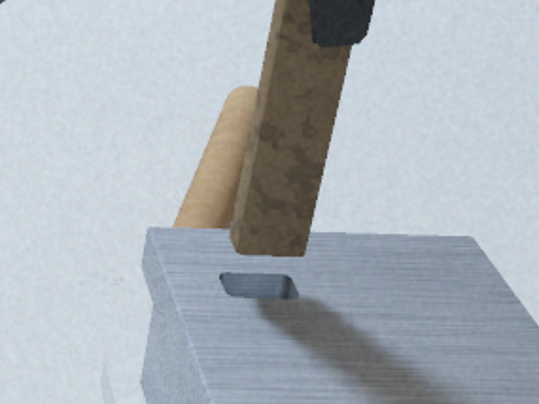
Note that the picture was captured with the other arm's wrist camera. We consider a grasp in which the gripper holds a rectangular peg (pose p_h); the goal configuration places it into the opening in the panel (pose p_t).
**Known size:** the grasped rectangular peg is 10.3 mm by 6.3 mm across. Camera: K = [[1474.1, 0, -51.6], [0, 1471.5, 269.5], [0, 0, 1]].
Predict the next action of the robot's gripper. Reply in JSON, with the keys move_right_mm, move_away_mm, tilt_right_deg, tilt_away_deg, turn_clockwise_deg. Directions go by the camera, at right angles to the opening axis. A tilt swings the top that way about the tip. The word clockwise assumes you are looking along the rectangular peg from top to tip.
{"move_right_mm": 0.1, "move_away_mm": -0.1, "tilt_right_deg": 0, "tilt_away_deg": 0, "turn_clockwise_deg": 0}
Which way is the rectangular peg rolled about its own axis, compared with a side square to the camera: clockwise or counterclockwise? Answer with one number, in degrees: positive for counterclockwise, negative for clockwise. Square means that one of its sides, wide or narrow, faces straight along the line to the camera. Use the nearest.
20
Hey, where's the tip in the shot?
(266, 245)
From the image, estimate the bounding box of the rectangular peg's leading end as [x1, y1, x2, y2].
[227, 233, 306, 257]
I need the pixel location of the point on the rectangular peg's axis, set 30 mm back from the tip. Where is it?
(307, 54)
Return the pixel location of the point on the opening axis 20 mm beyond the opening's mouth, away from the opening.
(283, 165)
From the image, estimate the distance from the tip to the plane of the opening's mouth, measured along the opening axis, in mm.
7 mm
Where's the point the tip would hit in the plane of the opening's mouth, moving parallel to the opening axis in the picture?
(258, 285)
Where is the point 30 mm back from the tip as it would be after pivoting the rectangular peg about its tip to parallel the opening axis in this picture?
(306, 54)
